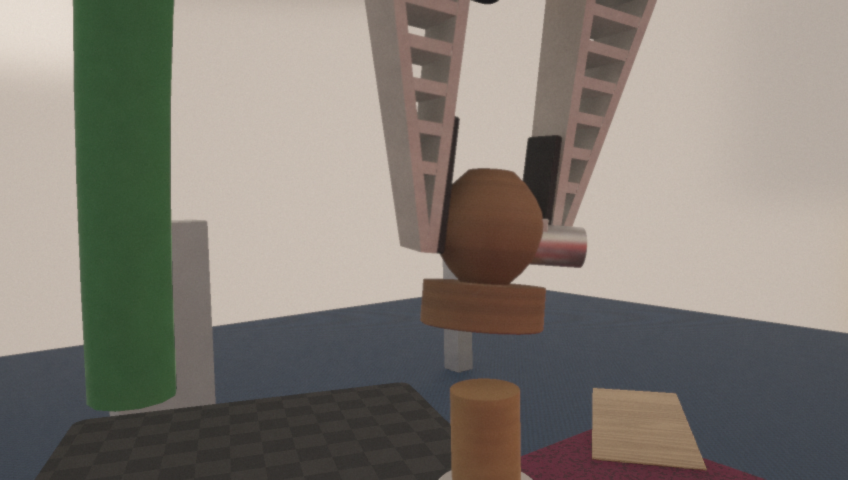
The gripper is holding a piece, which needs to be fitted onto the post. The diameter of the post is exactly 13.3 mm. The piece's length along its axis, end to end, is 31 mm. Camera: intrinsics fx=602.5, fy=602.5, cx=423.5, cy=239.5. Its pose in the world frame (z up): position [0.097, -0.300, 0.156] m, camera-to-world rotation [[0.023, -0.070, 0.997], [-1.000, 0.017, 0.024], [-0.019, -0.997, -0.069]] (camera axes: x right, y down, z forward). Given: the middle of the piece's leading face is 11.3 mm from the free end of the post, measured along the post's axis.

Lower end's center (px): (481, 325)
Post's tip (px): (484, 388)
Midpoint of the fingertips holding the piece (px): (481, 254)
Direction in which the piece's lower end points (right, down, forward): [-0.07, 1.00, -0.03]
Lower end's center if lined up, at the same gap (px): (483, 330)
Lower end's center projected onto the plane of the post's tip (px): (482, 381)

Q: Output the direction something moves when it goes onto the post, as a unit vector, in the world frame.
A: [0.00, 0.00, -1.00]

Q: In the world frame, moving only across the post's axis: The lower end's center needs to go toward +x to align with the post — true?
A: No

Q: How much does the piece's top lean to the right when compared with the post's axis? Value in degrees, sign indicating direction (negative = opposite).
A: 5

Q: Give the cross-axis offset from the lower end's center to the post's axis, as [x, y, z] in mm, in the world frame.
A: [-4.4, -0.2, 0.0]

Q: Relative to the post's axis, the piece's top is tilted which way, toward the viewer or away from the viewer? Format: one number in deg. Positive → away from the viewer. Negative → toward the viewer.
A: 6

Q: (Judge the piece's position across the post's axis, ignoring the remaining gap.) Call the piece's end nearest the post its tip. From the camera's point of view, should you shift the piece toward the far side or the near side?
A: The near side
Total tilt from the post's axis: 8 deg
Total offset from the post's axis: 4.4 mm
